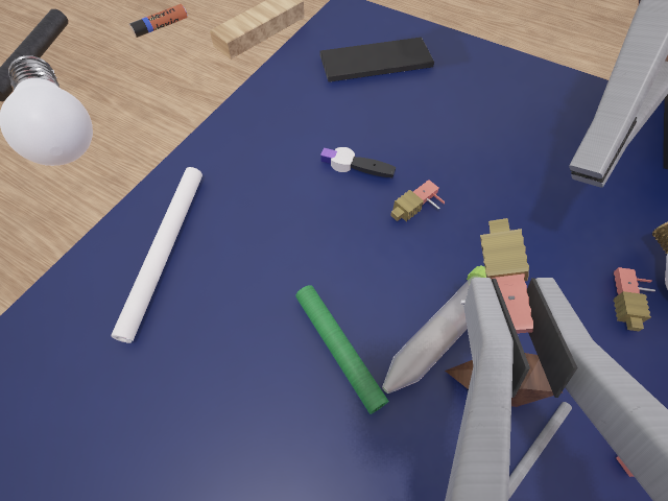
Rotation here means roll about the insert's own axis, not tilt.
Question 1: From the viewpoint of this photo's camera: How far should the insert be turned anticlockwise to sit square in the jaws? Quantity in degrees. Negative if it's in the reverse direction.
-21

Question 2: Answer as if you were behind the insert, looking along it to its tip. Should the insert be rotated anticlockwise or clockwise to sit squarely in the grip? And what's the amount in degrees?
clockwise, 21°
